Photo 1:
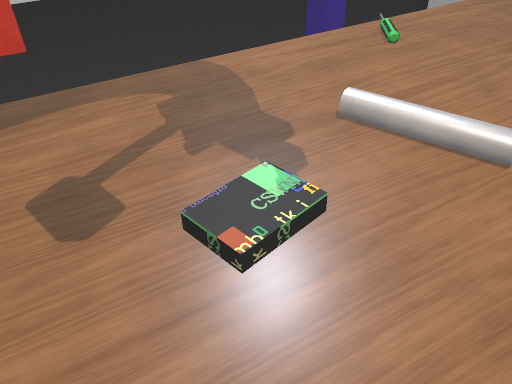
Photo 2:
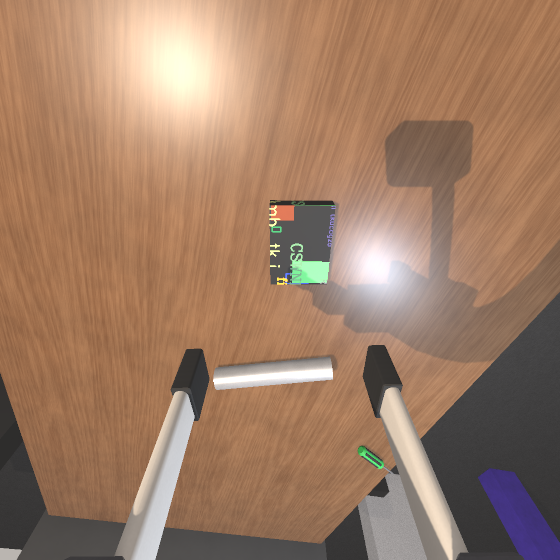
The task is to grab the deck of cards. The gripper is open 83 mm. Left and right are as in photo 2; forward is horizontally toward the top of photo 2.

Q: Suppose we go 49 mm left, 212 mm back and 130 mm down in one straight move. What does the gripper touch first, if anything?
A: Nothing
